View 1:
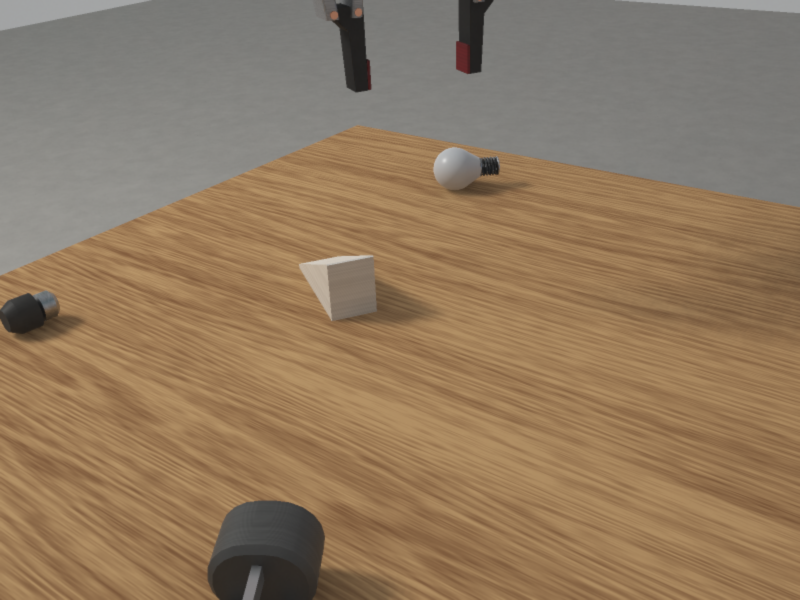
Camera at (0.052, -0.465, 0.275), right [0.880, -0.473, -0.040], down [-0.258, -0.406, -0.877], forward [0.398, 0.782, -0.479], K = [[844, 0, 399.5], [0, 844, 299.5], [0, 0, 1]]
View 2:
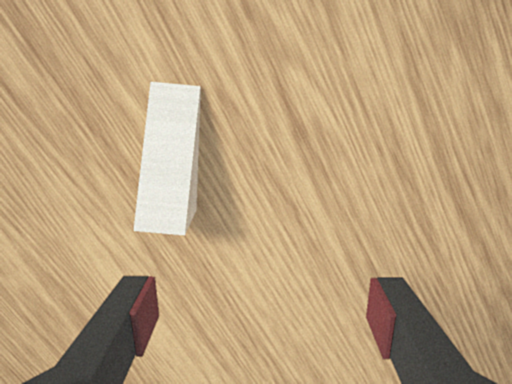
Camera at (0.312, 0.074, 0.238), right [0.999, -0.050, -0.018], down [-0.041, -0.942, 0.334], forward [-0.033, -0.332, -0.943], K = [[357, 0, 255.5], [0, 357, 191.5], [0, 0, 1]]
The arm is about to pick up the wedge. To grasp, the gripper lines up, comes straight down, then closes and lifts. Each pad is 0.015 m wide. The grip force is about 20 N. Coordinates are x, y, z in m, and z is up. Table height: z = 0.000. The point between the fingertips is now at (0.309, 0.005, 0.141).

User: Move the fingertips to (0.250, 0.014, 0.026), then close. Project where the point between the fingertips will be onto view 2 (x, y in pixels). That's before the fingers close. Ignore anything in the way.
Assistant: (167, 173)

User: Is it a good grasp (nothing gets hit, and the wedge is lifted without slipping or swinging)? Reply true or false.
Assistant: true

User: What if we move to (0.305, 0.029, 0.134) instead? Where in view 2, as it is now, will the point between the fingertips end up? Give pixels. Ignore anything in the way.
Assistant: (244, 218)

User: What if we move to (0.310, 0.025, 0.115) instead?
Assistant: (261, 207)

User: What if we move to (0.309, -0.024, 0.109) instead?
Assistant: (265, 307)
